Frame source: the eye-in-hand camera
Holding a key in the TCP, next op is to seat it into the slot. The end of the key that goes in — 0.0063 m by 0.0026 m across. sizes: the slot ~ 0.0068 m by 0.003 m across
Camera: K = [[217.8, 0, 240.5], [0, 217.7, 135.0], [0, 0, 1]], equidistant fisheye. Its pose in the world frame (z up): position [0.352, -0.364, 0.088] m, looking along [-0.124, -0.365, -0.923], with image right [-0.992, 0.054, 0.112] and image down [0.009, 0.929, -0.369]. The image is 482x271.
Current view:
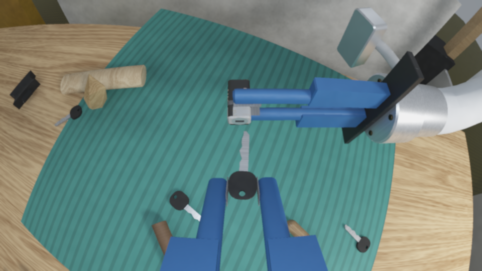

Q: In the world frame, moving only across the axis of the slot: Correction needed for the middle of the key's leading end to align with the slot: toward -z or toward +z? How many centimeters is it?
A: 0.07 cm -z
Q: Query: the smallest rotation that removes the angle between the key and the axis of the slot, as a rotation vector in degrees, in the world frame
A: [-4, 0, 4]
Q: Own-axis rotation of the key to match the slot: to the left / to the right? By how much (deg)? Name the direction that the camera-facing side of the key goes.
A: Unclear from this view: somewhere between 29° left and 25° right. A closer look or another angle would help.
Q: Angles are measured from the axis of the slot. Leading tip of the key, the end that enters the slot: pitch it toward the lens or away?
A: Toward the lens
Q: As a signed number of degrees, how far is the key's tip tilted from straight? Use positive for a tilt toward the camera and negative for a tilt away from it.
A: -5°
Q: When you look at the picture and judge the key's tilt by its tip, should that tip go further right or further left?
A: The tip should go further left.
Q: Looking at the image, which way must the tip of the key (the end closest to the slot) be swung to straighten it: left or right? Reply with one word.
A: left
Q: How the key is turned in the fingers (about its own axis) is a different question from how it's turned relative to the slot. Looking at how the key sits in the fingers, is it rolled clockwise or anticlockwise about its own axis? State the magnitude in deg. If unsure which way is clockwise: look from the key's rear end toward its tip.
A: Hard to tell from this view: probably between 40° clockwise and 14° anticlockwise. I'd look again from closer, or from another side.
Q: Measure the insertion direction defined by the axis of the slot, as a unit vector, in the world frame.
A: [-0.04, -1.00, 0.02]
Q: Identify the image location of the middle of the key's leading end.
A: [245, 132]
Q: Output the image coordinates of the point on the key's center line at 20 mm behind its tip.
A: [243, 158]
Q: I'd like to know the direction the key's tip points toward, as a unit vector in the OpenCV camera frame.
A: [0.05, -0.90, 0.43]
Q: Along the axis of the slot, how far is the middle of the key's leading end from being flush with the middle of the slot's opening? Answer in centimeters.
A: 0.88 cm
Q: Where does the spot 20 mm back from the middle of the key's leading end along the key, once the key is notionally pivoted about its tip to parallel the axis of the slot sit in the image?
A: [245, 158]
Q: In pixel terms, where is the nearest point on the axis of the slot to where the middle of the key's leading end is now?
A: [239, 132]
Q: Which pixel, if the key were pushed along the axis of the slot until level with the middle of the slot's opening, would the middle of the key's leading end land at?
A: [244, 121]
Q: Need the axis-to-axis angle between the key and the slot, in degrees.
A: 6
